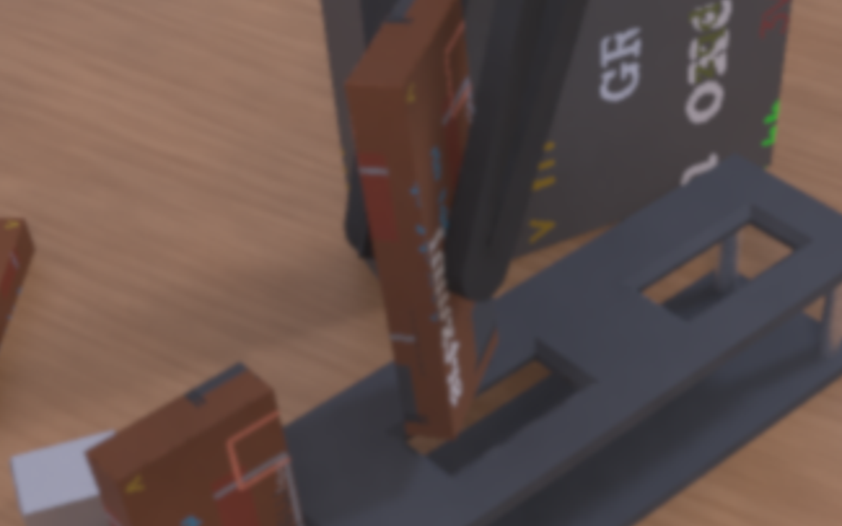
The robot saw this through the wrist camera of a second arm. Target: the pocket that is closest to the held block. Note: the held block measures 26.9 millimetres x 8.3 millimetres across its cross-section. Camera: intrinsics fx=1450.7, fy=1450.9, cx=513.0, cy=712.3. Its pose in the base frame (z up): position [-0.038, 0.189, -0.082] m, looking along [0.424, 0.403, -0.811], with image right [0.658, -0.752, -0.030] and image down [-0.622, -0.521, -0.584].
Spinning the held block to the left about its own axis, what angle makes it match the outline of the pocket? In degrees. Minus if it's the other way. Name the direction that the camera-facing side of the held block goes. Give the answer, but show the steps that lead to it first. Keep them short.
Across its tip, its midline runs from (431, 385) to (477, 390)
Matched to the pocket, that would run from (438, 377) to (470, 398)
So it's rolled about 33° to the right
So: 33

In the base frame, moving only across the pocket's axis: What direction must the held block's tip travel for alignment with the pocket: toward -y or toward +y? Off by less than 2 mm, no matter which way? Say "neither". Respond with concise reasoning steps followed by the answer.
Move to the right ≈ 6.6 mm, along [0.70, -0.71, 0.00]
Move away from the viewer ≈ 1.6 mm, along [0.71, 0.70, 0.00]
y: 6.6 × -0.71 + 1.6 × 0.7 = -3.6 mm
So: -y

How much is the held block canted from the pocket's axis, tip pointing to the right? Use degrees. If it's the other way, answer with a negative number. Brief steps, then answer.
Tip at (454, 387)
50 mm back along its center line: (414, 108)
If it were straight, that would be at (432, 118)
The difference has a component of 17.1 px to the left
At about 6.99 px/mm, that's 17.1 / 6.99 = 2.4 mm
Its top leans asin(2.4 / 50) = 3° that way, so its tip points to the right
So: 3

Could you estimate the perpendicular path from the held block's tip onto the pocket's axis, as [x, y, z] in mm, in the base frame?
[5.8, -3.5, 0.0]

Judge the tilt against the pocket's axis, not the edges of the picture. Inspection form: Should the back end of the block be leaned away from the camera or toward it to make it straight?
The back end should be leaned 4° toward the camera.

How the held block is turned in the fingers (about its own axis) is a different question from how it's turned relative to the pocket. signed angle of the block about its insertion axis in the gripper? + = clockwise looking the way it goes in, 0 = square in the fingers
-25°

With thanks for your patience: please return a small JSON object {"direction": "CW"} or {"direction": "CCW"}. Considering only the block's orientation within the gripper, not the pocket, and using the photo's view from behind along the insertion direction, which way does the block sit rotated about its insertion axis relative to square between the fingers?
{"direction": "CCW"}

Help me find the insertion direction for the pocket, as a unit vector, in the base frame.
[0.00, 0.00, -1.00]

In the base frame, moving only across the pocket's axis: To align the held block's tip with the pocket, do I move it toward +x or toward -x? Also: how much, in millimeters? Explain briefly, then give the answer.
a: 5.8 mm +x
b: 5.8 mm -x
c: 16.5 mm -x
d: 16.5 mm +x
Move to the right ≈ 6.6 mm, along [0.70, -0.71, 0.00]
Move away from the viewer ≈ 1.6 mm, along [0.71, 0.70, 0.00]
x: 6.6 × 0.7 + 1.6 × 0.71 = 5.8 mm
So: a

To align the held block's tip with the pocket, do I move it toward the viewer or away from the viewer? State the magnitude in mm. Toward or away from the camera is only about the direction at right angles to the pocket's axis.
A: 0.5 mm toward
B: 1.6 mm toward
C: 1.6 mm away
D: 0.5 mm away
C

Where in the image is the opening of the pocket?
(493, 406)

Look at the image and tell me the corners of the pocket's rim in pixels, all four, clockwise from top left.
(400, 431), (534, 347), (583, 381), (449, 469)

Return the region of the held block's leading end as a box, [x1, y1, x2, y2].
[407, 337, 498, 441]

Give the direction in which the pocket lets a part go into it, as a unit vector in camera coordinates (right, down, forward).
[0.03, 0.58, 0.81]

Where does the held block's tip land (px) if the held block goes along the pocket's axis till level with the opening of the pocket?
(456, 415)
